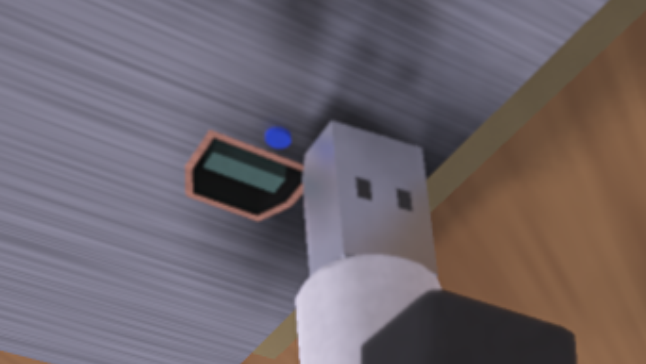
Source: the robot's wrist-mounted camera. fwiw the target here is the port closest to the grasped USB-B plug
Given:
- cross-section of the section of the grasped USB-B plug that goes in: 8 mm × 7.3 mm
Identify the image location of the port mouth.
(243, 180)
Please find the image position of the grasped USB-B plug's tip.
(354, 159)
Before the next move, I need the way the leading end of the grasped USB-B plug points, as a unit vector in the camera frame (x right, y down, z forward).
[-0.10, -0.93, 0.36]
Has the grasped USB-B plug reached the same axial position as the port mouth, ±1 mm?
Yes
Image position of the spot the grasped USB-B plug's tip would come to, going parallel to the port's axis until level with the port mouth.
(354, 152)
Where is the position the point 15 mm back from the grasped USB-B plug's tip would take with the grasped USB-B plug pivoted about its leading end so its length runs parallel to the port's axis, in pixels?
(347, 324)
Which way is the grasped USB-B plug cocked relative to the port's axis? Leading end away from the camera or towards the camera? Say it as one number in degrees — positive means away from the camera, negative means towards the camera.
-1
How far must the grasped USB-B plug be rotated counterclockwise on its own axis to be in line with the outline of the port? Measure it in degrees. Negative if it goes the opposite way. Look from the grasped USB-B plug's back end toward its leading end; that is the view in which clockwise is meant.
0
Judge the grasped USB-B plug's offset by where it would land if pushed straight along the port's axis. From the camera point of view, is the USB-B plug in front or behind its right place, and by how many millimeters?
In front, 5 mm
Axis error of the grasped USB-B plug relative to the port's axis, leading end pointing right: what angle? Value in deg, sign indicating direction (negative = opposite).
-7
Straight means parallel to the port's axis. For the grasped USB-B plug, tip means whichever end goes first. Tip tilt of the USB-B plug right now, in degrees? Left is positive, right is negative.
+7°
